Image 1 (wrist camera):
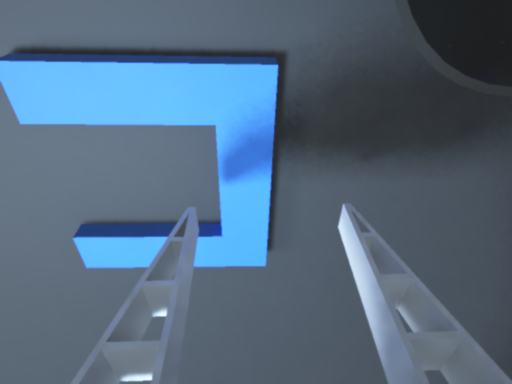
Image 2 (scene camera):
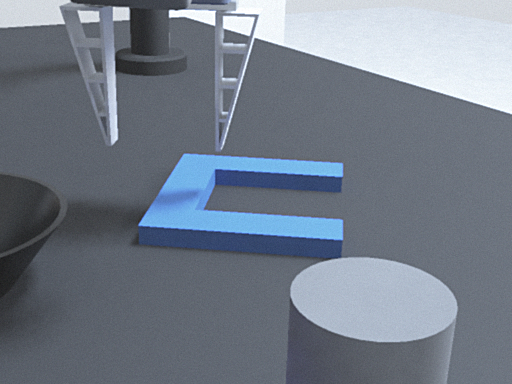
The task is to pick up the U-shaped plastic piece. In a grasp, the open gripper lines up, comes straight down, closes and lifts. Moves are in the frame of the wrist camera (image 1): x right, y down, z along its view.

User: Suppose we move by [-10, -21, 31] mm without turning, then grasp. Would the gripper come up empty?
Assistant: No

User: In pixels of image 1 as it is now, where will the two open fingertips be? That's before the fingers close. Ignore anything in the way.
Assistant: [189, 178] and [308, 175]

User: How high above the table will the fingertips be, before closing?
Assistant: 6 mm

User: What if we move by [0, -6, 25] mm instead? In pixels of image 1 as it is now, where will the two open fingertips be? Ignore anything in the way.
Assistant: [205, 204] and [328, 201]

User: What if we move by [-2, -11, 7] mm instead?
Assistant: [196, 196] and [333, 193]

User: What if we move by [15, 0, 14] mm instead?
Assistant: [230, 216] and [361, 213]
